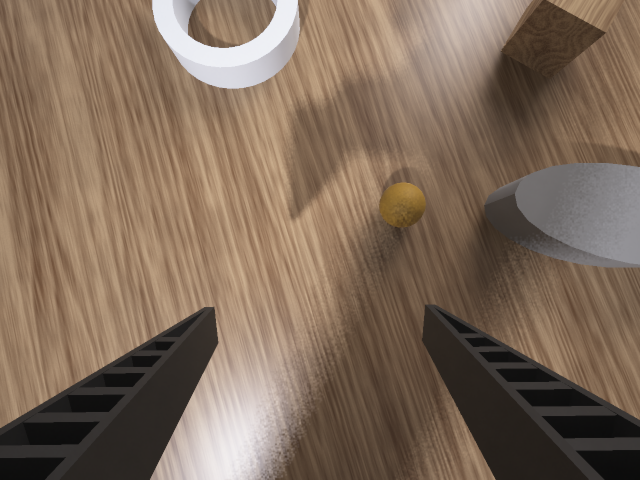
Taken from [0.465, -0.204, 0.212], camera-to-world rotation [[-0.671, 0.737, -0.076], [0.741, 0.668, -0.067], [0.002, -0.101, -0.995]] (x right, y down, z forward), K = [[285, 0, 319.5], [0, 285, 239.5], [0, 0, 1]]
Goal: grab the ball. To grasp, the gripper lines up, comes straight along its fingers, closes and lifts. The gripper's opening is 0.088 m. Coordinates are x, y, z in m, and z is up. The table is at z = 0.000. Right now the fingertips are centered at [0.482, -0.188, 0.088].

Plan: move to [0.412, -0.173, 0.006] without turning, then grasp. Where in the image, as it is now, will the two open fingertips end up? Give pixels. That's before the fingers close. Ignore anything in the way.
[338, 244] and [460, 242]

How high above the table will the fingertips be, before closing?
0.006 m

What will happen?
The fingers miss it, and close on air.
